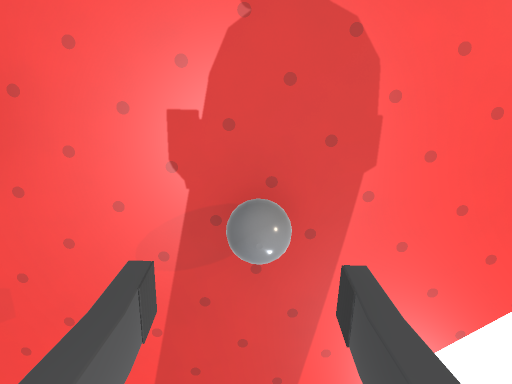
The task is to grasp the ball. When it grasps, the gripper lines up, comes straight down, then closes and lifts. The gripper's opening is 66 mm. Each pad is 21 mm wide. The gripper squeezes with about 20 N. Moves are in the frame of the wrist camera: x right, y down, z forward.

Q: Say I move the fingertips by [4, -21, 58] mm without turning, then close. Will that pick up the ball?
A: No.
